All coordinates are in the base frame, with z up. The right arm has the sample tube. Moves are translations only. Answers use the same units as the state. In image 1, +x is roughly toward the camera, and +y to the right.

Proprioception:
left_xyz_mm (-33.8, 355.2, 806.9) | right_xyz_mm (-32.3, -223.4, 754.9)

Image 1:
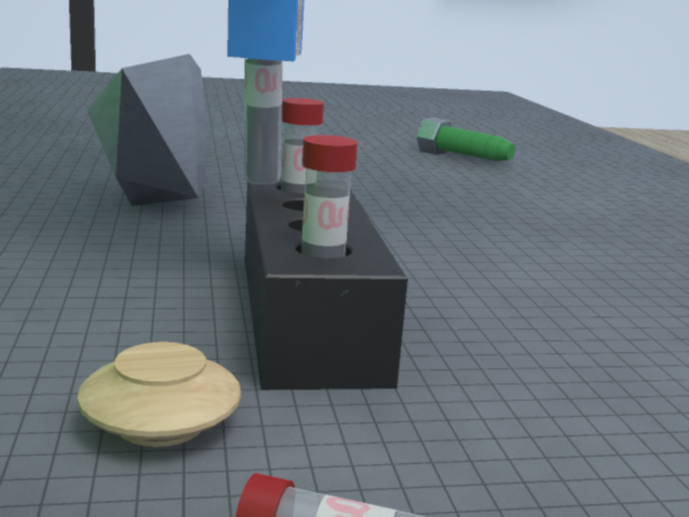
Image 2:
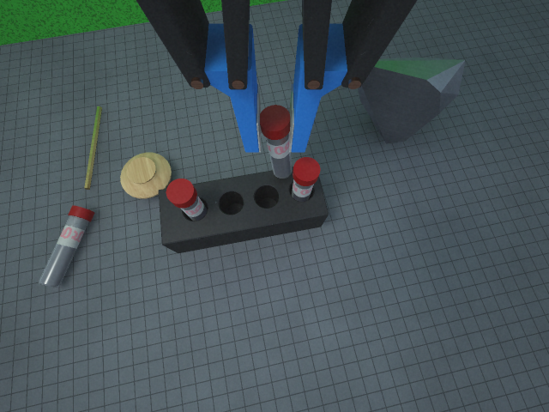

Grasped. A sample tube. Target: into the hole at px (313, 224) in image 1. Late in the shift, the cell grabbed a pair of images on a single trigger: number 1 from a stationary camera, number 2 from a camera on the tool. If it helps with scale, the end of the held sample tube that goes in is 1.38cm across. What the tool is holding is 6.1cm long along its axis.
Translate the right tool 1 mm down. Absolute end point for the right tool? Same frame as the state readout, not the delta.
(-32.3, -223.4, 753.9)
